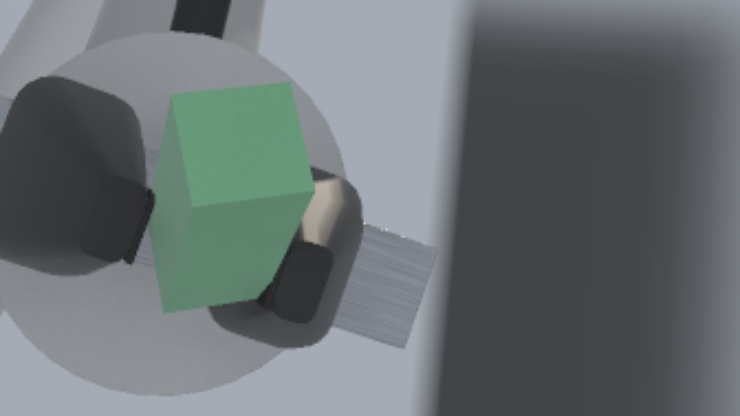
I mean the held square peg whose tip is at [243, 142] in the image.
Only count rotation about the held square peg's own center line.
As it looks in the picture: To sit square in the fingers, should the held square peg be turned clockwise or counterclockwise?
clockwise
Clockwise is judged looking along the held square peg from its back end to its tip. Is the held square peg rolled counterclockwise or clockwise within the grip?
clockwise
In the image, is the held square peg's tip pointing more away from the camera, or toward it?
toward
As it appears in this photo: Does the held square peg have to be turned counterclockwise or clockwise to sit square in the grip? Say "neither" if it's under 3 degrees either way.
clockwise
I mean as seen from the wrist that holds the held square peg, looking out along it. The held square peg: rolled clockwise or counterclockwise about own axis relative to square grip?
clockwise
